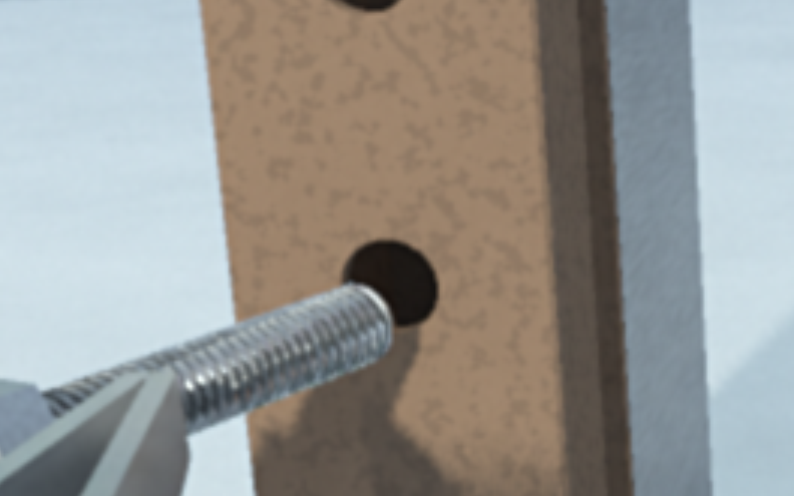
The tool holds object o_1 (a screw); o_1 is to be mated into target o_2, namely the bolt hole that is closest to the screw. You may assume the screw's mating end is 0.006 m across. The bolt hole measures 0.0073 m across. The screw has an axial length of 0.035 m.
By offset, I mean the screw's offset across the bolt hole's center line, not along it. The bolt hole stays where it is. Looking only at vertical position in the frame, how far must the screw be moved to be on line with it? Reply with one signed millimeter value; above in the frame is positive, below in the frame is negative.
+2.0 mm
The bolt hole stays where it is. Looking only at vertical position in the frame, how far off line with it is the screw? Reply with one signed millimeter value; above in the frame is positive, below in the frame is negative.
-2.0 mm
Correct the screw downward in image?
No
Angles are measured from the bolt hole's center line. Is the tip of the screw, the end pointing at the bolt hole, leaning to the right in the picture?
Yes
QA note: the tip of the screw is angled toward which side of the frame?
Right
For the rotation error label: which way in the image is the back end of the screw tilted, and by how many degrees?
Left, 22°
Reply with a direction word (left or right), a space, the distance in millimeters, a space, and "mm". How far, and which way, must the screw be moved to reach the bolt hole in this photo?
right 1.3 mm
